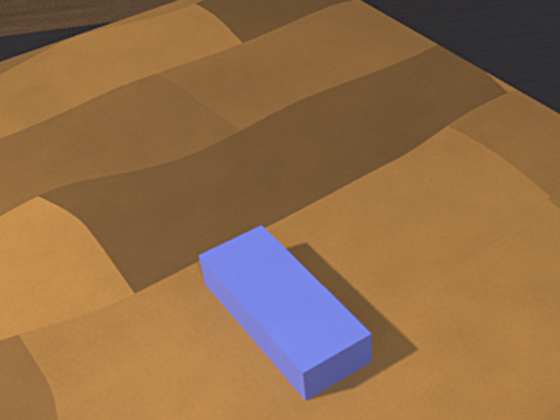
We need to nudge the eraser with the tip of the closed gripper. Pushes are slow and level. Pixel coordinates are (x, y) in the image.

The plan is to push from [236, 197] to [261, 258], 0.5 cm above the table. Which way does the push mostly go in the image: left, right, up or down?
down

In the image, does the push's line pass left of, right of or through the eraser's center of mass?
Through it

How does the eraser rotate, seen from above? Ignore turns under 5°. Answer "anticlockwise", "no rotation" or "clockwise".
no rotation
